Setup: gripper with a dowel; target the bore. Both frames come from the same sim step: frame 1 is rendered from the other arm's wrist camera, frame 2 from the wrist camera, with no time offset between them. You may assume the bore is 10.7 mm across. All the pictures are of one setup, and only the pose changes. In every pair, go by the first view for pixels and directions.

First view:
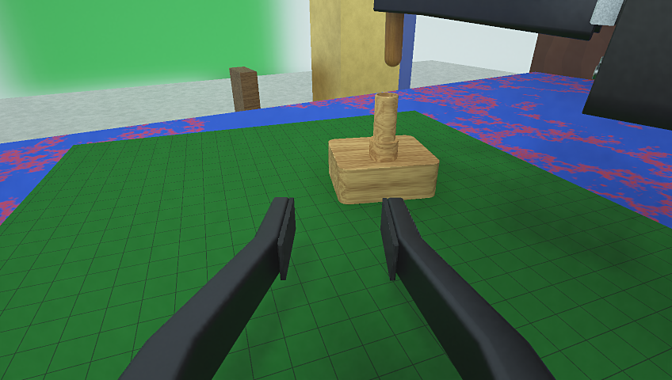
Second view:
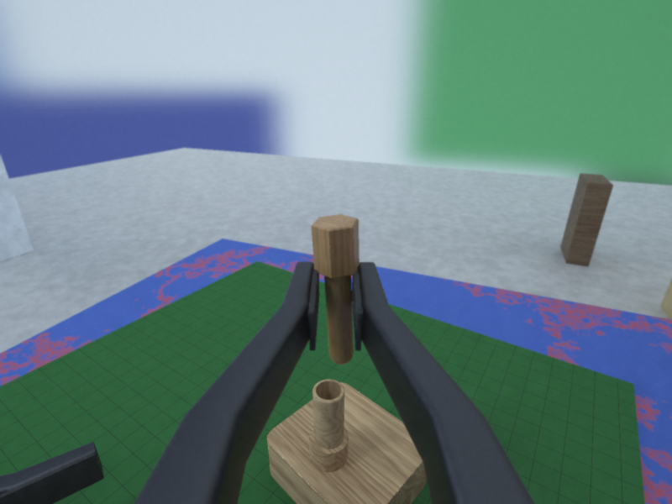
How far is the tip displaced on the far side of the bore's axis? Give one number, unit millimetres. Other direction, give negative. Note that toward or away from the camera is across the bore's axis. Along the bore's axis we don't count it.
4.8

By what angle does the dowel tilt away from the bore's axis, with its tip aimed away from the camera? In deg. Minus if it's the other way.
2

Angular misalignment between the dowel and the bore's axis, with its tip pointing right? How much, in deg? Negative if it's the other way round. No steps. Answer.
1

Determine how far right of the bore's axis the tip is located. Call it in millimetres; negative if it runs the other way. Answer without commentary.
2.3
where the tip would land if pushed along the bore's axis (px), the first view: (390, 93)

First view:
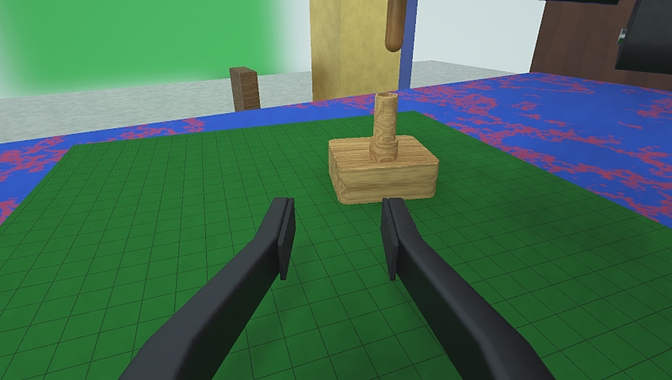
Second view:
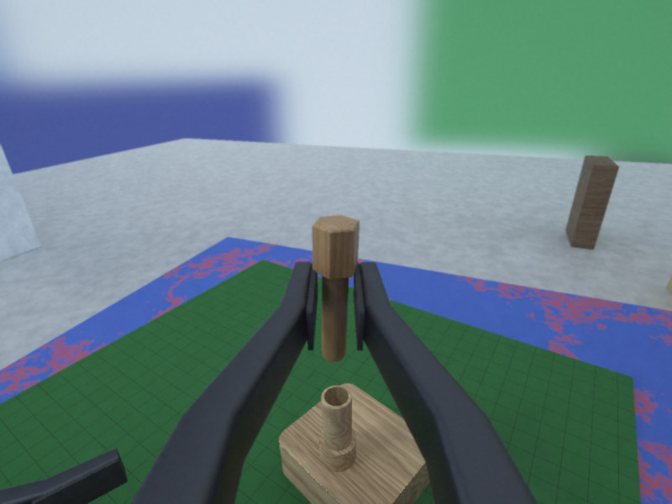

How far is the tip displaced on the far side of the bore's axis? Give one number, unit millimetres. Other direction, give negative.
-1.7

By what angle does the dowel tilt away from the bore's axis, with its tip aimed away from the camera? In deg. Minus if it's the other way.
-2

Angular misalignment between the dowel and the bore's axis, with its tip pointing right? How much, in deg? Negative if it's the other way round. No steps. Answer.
-1

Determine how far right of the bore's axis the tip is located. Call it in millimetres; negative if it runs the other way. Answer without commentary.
2.0
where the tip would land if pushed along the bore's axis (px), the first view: (390, 95)

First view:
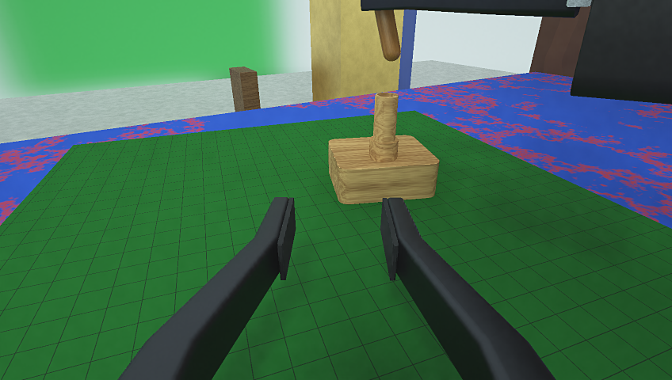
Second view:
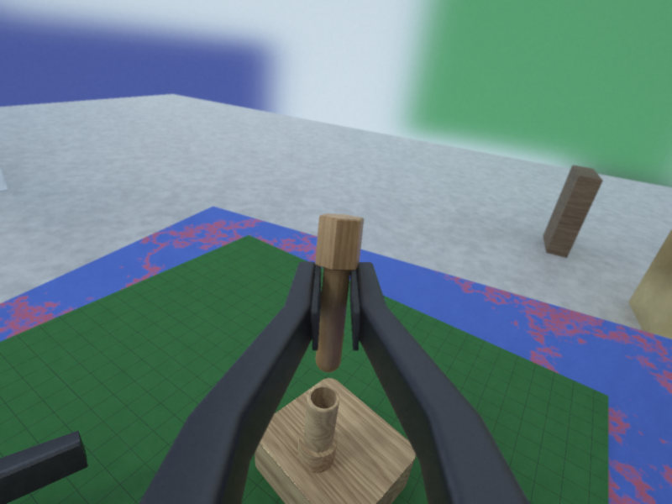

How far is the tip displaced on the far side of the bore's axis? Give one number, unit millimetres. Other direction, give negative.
-1.6

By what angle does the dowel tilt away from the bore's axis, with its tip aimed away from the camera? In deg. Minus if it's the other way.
-8

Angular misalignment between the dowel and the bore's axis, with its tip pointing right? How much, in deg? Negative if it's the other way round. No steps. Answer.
15

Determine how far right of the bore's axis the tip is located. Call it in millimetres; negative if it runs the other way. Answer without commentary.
2.5
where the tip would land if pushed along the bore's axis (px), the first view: (391, 95)
